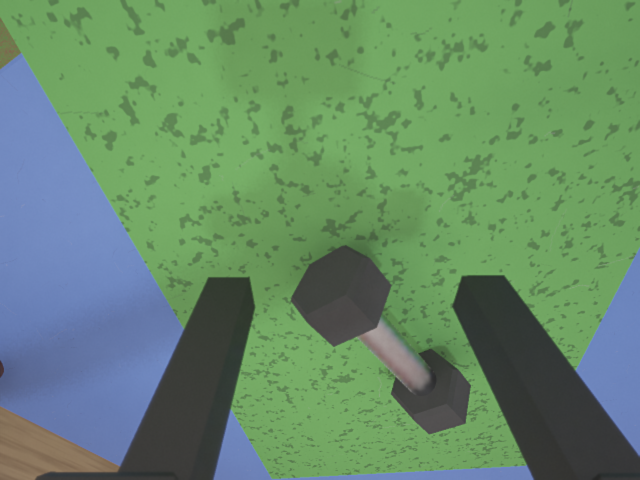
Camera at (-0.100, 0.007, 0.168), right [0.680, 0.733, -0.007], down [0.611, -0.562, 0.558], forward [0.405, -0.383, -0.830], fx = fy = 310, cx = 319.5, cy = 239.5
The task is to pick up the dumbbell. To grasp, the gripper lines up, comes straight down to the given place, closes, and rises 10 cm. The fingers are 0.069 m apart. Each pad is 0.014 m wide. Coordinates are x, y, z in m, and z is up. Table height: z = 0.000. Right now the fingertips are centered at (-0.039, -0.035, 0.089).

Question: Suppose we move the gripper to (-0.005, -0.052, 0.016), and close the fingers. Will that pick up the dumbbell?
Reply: No
